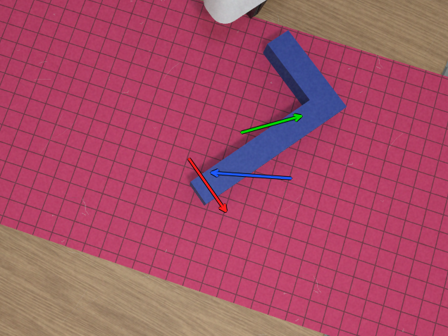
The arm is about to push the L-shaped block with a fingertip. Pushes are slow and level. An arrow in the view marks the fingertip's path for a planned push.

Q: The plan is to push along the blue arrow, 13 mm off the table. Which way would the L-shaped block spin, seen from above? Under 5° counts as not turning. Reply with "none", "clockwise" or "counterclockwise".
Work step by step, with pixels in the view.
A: The push goes from (290, 178) to (211, 172).
In the view, it goes mostly left.
The center of mass is at (275, 122).
The push's line passes below the center of mass.
Pushing left, below the center of mass, turns it clockwise.
Answer: clockwise
